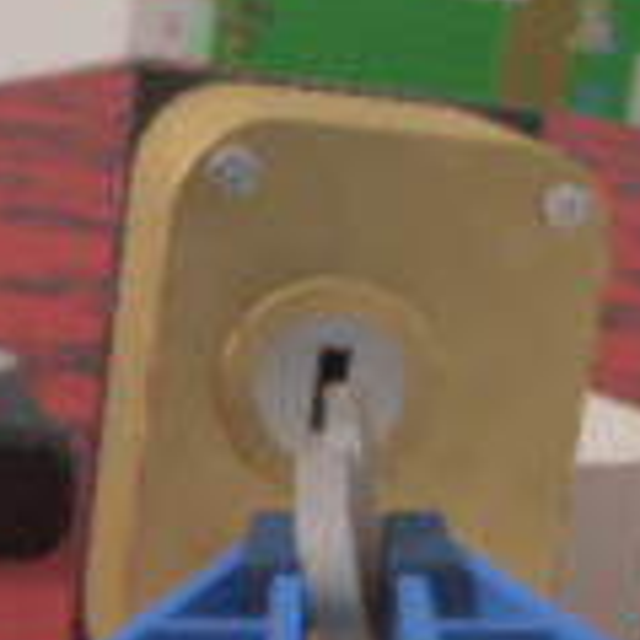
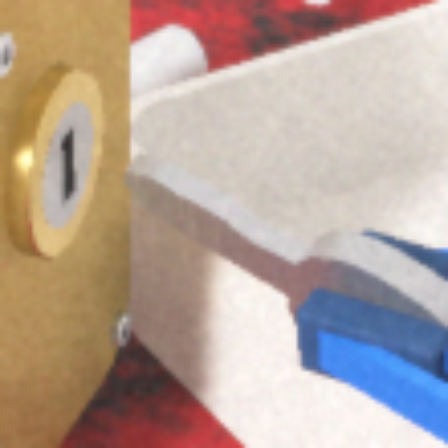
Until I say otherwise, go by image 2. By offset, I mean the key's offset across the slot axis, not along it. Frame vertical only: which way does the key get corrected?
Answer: Toward the bottom
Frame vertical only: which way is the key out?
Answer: Toward the top
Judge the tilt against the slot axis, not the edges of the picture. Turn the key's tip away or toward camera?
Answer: away
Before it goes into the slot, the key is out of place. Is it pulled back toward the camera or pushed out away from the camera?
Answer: Pulled back
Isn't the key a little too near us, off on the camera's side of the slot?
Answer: Yes
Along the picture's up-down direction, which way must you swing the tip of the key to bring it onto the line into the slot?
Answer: Downward
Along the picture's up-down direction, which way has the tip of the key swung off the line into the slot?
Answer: Upward
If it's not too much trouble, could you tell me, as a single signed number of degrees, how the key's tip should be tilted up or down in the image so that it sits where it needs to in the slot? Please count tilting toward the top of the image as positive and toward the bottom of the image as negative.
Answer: -18°
